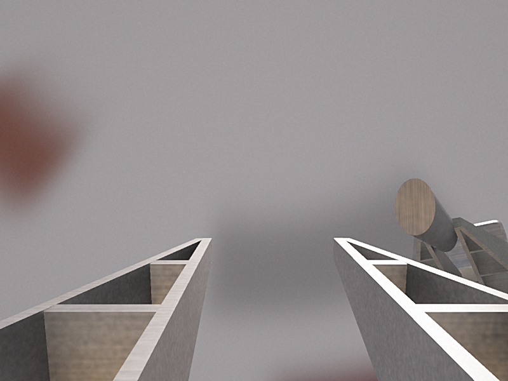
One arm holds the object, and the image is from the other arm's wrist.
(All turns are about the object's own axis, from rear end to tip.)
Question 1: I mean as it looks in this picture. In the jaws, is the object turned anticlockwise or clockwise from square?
Clockwise
